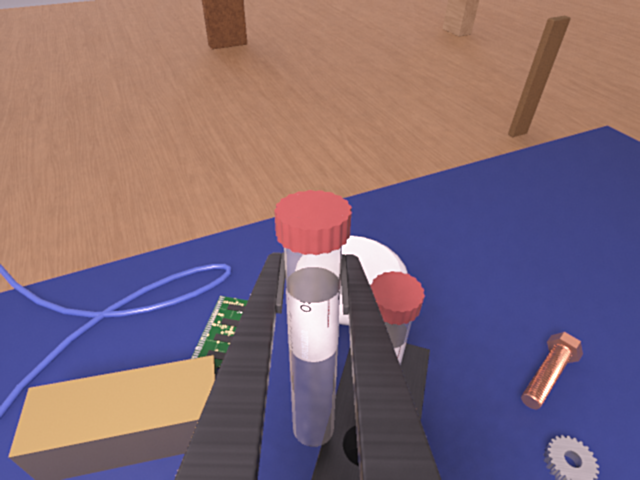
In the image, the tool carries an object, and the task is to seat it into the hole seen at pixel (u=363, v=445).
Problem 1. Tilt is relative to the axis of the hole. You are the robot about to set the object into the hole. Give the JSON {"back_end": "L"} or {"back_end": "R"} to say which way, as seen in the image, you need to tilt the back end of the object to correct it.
{"back_end": "R"}
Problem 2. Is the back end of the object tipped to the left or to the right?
left
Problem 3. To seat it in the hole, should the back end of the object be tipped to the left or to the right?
right
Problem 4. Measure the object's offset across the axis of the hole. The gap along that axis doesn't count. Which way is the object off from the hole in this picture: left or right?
left
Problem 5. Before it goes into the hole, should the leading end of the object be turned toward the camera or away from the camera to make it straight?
away
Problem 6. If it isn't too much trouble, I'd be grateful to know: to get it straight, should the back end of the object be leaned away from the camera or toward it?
Toward
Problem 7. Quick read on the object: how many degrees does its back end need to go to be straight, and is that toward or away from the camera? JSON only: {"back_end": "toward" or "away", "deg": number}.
{"back_end": "toward", "deg": 7}
